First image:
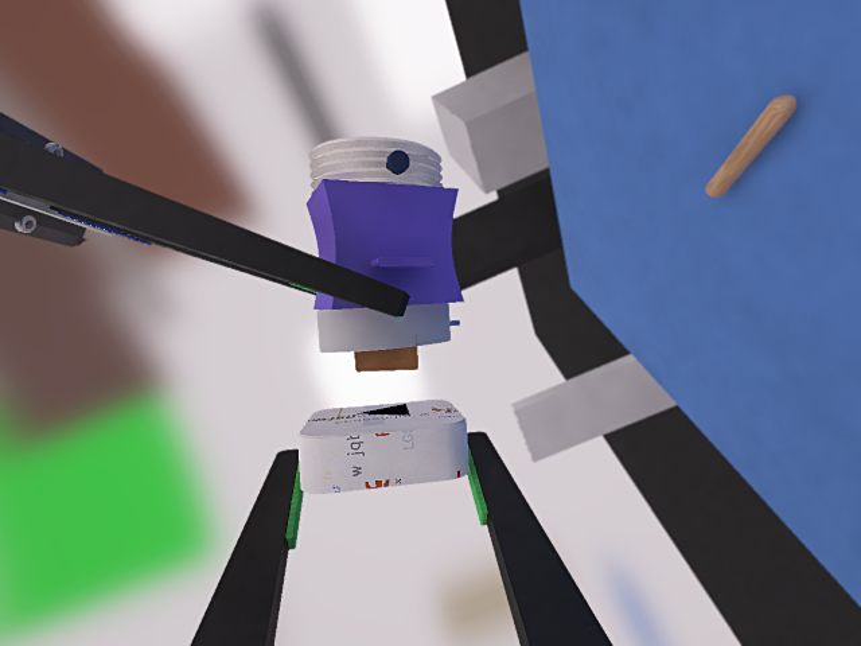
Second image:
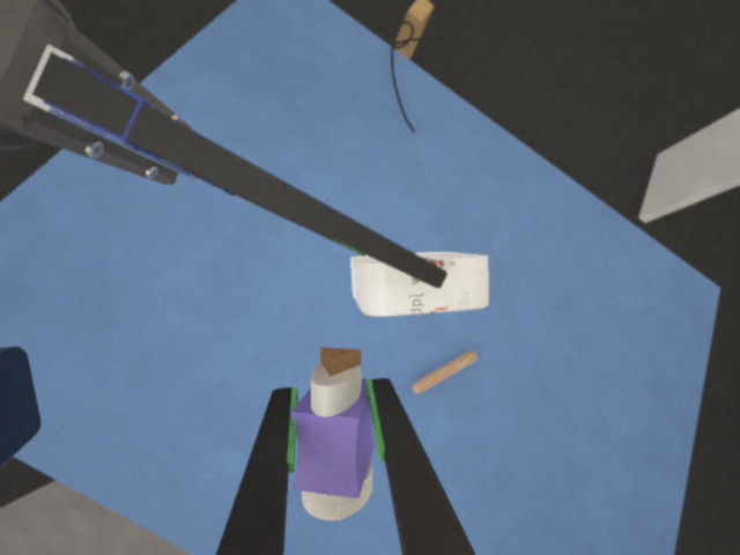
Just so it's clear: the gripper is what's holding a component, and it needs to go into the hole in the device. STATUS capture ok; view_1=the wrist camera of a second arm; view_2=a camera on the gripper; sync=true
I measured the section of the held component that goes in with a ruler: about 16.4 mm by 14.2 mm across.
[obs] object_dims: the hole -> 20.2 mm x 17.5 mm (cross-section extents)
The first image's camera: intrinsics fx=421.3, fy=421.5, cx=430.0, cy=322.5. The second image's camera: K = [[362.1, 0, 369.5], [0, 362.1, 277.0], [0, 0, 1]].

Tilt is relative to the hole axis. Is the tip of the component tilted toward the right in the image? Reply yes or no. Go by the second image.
yes
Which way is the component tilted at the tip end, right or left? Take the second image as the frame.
Right
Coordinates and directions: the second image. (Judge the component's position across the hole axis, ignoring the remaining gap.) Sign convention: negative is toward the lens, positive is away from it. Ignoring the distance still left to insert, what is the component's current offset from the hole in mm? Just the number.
-5.2
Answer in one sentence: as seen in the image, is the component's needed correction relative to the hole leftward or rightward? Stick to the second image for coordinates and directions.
Its needed correction is rightward.
